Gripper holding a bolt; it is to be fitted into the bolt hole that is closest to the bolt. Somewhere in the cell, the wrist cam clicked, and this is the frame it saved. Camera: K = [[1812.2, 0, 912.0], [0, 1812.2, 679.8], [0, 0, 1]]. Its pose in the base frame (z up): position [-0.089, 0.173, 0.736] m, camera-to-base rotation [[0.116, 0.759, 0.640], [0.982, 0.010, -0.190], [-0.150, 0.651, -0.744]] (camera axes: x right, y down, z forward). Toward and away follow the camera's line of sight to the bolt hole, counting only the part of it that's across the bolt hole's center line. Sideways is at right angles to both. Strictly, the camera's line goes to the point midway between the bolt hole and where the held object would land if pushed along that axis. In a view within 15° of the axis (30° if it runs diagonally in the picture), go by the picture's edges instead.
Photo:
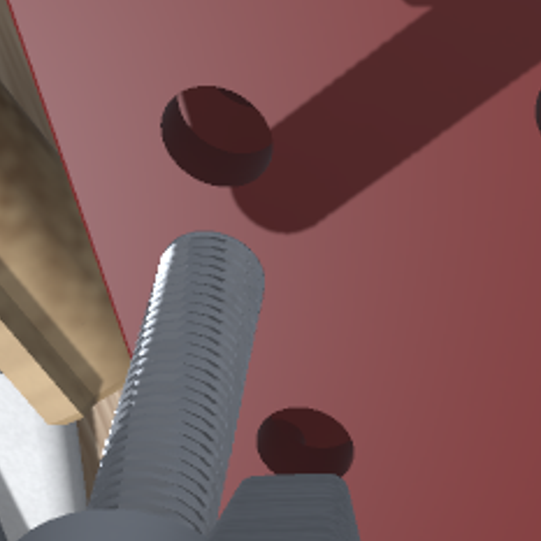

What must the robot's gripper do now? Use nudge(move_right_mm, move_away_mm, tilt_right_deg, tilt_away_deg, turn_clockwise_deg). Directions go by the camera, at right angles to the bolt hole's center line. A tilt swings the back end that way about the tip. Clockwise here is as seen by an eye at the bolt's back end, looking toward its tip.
nudge(-3.5, -7.3, -4, -1, 0)

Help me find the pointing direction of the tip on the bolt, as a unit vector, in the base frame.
[-0.08, -0.28, -0.96]

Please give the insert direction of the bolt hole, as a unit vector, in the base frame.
[-0.02, -0.24, -0.97]

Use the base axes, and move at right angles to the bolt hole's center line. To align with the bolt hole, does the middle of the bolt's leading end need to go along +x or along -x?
-x

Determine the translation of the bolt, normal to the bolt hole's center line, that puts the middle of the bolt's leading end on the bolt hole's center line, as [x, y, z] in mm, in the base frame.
[-7.9, 1.9, -0.3]

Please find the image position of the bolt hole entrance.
[217, 137]

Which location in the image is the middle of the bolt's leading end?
[213, 272]

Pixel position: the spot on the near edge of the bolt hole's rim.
[235, 92]

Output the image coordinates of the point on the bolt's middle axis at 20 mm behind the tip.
[176, 422]

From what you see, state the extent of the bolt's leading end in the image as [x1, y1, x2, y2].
[161, 229, 264, 315]

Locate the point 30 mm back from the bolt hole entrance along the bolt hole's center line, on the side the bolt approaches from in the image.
[129, 331]

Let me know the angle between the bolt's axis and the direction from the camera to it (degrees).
32.6 deg

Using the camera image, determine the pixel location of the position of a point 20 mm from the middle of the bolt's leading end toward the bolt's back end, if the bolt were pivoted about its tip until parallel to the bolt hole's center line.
[158, 410]

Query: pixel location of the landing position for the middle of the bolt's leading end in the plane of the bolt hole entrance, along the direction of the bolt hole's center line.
[230, 232]
